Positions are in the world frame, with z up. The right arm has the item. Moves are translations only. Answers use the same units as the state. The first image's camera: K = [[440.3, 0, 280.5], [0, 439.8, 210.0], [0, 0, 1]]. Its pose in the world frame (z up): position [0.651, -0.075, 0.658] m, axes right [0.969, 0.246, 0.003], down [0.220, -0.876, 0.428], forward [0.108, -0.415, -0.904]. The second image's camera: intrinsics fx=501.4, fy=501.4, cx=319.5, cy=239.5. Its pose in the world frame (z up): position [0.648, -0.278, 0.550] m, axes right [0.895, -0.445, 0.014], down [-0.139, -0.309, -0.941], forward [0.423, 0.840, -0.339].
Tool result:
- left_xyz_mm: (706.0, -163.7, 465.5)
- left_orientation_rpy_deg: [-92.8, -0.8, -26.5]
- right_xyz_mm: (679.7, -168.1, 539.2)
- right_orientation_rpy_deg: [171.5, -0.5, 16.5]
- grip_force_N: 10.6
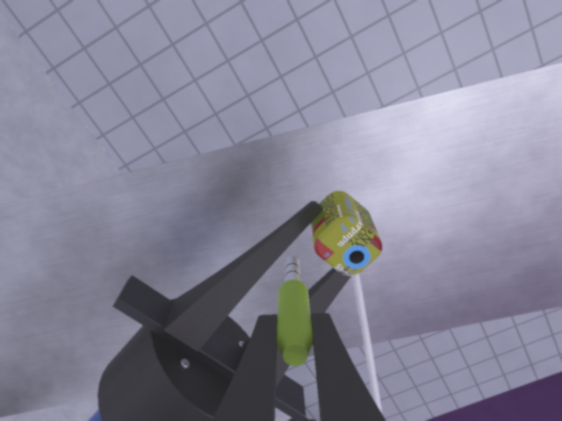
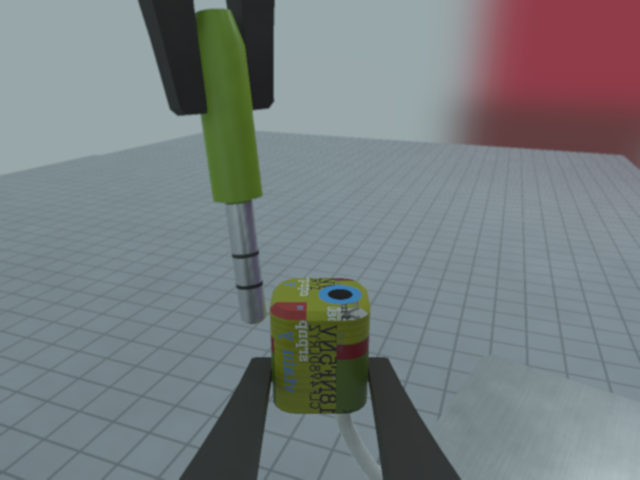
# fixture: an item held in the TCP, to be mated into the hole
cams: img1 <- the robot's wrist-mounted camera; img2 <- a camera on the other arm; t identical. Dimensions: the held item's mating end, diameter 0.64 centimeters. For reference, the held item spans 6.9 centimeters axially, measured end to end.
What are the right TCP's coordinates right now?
(679.7, -168.1, 539.2)
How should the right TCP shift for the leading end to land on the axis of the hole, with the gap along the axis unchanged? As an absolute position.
(707.7, -160.1, 539.5)
